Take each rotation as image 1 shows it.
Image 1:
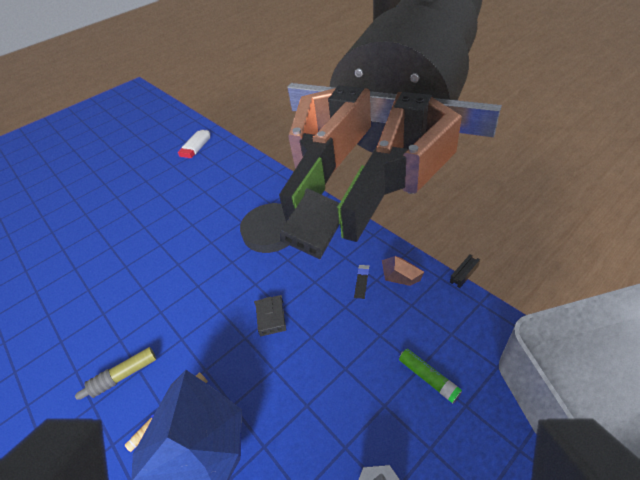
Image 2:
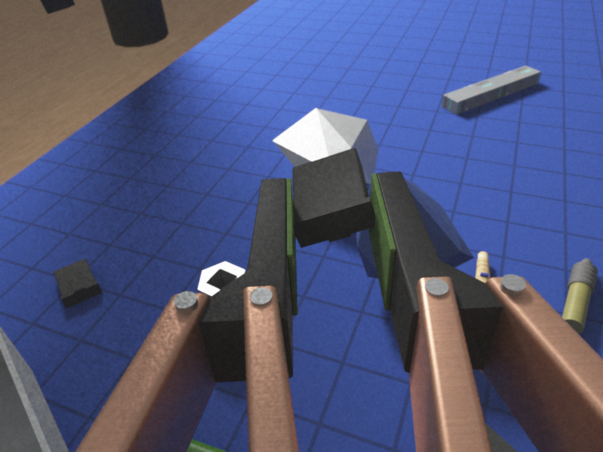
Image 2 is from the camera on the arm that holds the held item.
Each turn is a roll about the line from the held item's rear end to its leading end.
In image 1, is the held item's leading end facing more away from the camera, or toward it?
toward
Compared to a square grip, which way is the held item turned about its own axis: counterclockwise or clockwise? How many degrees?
clockwise, 17°
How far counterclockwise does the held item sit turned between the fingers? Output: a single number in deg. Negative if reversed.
-17
